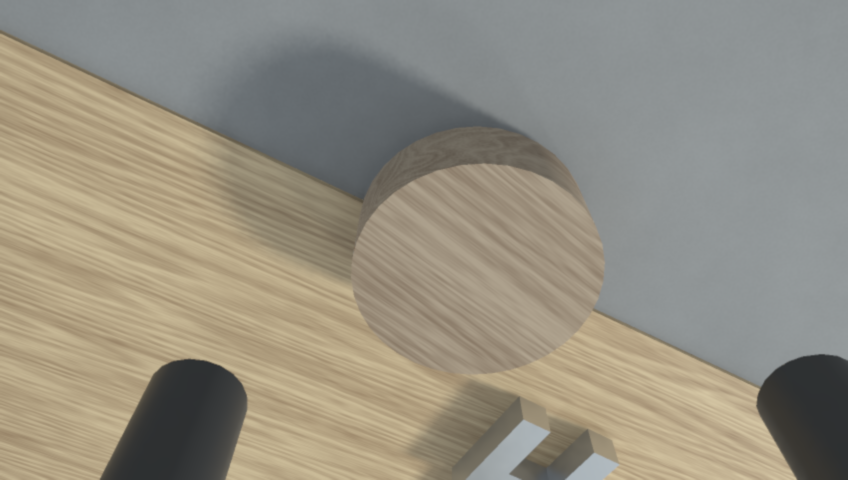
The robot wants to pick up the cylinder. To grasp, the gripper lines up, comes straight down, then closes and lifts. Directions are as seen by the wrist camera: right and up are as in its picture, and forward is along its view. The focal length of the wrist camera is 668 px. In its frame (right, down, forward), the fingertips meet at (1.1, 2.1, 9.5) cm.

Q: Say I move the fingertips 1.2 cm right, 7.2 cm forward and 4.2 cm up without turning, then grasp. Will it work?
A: No

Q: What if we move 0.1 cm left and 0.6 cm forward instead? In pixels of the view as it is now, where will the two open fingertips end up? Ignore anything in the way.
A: (254, 383) and (729, 379)
